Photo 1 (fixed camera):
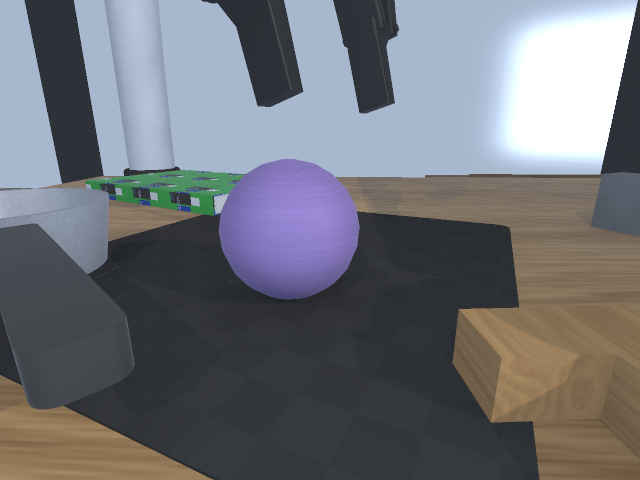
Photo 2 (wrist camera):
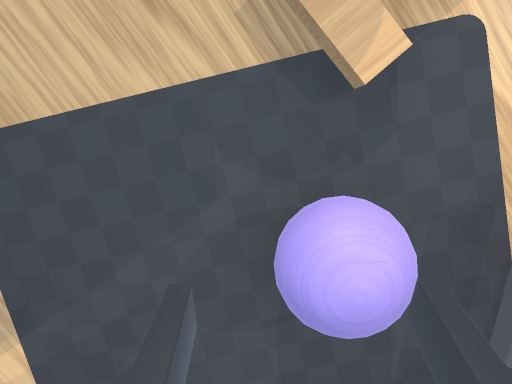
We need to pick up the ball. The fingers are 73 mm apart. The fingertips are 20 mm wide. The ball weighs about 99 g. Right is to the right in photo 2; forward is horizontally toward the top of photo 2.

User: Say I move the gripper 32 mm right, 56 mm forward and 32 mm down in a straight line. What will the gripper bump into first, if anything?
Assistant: Nothing
